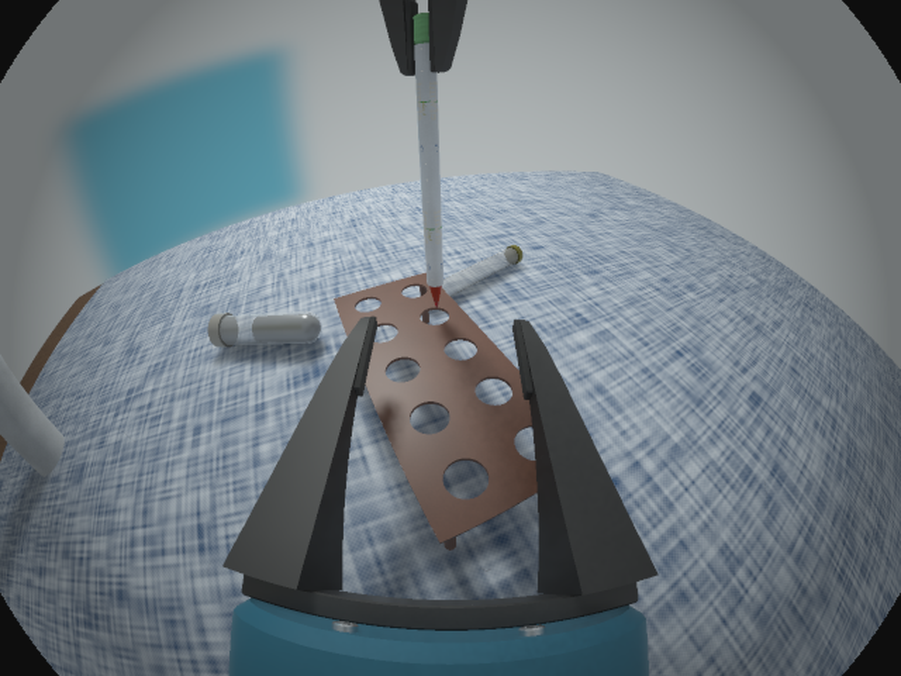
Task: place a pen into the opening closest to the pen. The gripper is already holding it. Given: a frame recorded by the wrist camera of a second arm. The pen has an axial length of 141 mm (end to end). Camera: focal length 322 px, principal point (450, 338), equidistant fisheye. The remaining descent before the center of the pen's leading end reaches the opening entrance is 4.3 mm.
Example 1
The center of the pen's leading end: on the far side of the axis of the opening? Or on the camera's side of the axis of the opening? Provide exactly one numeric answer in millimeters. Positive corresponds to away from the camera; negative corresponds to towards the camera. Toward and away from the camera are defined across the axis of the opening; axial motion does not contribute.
1.7

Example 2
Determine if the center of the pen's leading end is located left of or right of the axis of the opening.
Right

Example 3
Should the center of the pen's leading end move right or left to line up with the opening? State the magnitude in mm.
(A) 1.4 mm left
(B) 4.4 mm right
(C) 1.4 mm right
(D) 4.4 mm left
A
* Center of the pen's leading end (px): (436, 307)
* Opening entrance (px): (434, 315)
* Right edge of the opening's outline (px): (449, 315)
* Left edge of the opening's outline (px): (419, 316)
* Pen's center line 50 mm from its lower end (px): (432, 216)
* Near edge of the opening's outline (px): (435, 325)
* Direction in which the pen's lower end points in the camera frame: [0.02, 0.76, 0.65]
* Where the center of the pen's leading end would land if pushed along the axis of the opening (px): (437, 313)
